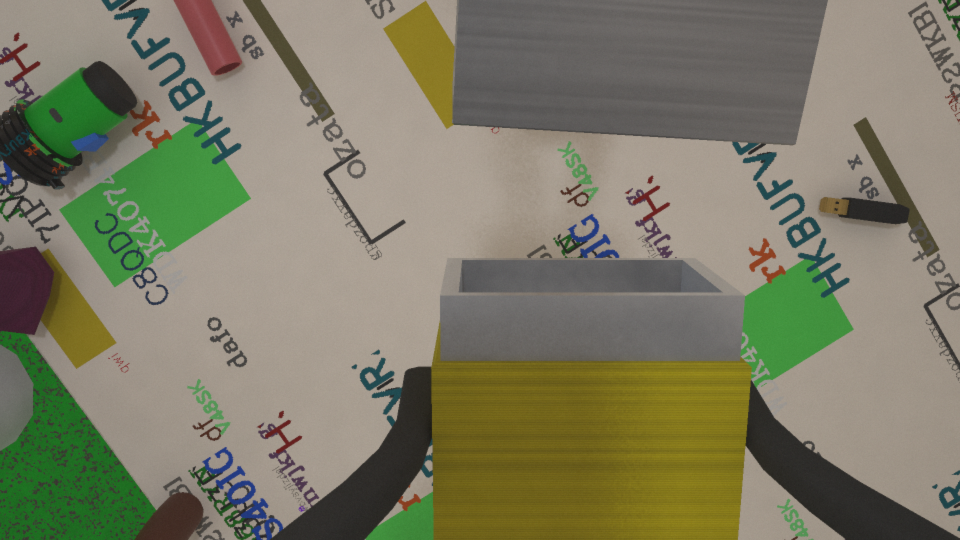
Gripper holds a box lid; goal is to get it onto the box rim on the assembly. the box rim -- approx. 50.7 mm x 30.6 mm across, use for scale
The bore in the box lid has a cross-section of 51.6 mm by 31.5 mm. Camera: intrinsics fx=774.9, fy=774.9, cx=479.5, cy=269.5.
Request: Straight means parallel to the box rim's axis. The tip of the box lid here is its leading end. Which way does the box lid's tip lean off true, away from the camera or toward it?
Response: Away
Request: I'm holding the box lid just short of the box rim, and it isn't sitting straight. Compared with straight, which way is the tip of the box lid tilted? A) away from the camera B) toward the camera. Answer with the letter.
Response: A
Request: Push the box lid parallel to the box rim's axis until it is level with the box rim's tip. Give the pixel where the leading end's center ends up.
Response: (600, 275)
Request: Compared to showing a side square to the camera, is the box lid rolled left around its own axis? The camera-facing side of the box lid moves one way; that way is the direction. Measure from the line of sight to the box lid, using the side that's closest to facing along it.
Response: no
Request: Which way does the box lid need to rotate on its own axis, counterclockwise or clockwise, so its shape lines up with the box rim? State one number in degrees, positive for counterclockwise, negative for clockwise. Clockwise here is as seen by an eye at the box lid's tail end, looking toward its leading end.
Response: -2
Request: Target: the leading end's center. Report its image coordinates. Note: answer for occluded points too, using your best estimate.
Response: (605, 114)
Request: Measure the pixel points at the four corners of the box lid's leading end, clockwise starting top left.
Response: (452, 89), (725, 106), (795, 146), (452, 125)
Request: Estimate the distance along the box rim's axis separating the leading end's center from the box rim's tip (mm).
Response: 29.1
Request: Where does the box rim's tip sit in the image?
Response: (580, 274)
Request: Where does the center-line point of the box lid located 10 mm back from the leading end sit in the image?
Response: (613, 56)
